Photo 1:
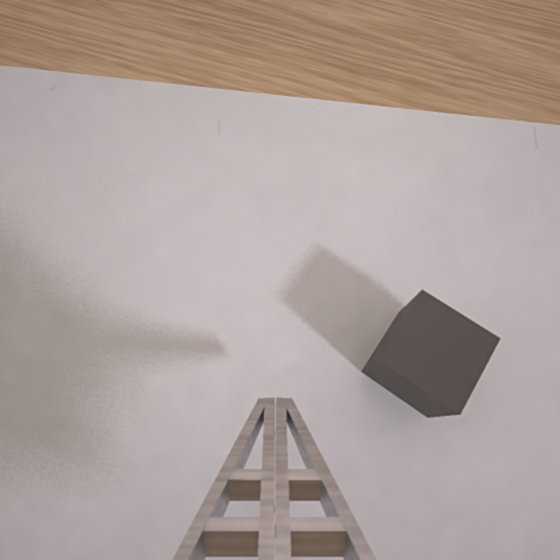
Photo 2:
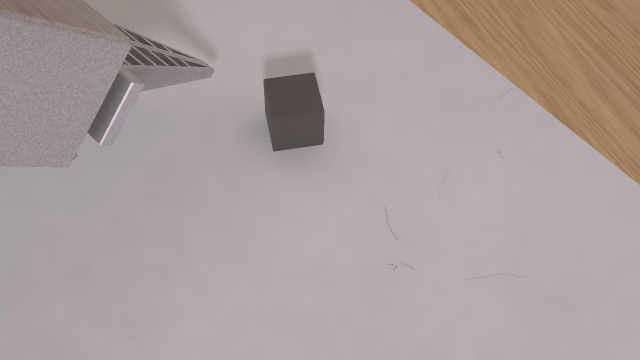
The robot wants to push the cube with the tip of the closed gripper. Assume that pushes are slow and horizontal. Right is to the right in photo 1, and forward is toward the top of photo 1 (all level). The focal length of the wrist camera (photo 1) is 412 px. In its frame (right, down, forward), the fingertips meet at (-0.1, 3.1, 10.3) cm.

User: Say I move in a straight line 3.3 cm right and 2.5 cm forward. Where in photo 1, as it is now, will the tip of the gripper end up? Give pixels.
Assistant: (397, 308)

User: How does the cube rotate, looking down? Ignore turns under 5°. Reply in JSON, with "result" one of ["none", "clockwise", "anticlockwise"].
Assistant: {"result": "clockwise"}
